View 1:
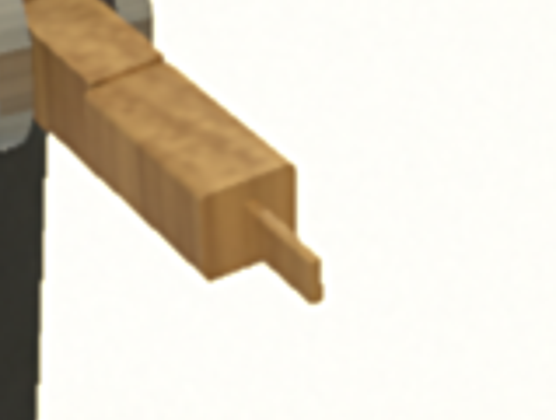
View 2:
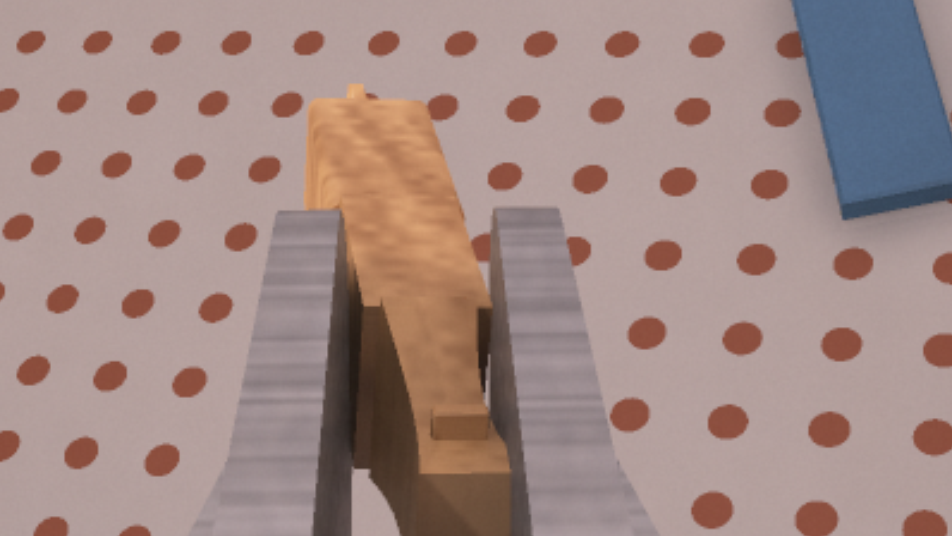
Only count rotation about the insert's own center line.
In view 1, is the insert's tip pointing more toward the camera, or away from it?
Toward
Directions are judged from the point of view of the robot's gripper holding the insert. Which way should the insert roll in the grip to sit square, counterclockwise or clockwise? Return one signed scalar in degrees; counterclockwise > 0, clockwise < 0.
4.5
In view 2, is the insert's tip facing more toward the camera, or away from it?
Away
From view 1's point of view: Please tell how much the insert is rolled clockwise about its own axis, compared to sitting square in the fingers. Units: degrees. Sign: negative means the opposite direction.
-4.5
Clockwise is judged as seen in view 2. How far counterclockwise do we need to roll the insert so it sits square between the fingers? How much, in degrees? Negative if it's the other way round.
4.5
